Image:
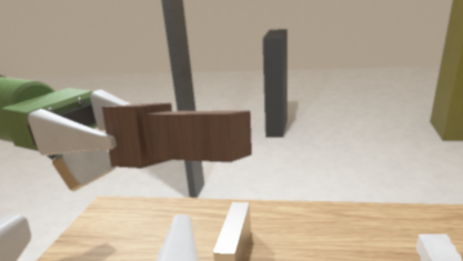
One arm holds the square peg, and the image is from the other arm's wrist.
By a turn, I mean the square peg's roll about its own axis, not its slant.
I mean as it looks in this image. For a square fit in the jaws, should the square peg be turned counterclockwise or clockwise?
counterclockwise

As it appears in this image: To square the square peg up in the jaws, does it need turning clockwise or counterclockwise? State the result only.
counterclockwise

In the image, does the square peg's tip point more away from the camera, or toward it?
toward
